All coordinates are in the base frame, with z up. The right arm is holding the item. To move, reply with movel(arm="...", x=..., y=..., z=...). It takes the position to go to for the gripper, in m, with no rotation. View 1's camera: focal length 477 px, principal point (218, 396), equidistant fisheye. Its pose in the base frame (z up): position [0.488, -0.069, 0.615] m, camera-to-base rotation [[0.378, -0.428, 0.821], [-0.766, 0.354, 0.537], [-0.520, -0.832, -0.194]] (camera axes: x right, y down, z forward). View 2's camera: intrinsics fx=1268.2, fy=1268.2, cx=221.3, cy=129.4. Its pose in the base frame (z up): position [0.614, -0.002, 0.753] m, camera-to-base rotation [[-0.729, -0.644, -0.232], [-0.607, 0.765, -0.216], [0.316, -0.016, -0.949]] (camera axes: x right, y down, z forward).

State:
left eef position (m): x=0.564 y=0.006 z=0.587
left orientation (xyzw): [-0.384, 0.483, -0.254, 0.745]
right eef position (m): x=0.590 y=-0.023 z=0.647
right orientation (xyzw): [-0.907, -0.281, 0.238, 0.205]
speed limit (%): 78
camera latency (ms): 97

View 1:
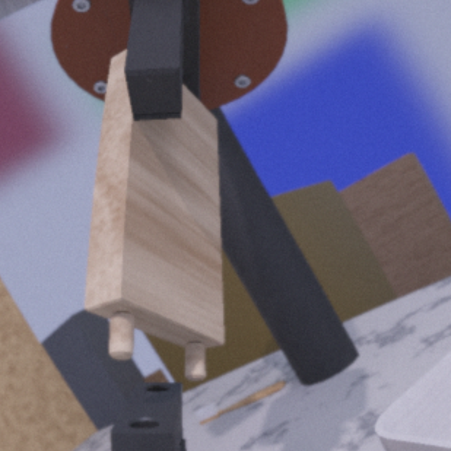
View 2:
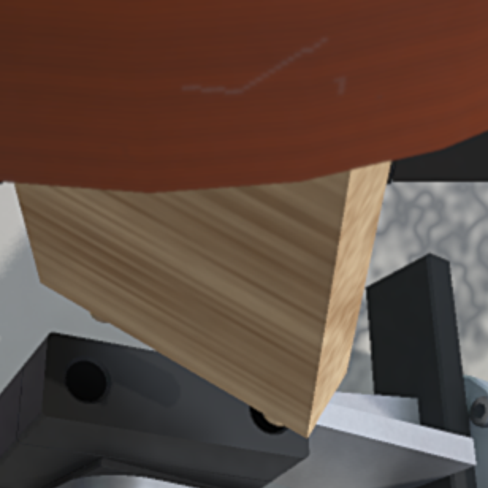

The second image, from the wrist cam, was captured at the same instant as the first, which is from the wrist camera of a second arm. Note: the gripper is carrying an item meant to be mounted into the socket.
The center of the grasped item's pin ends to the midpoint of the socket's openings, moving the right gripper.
movel(arm="right", x=0.586, y=-0.019, z=0.642)
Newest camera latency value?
97 ms
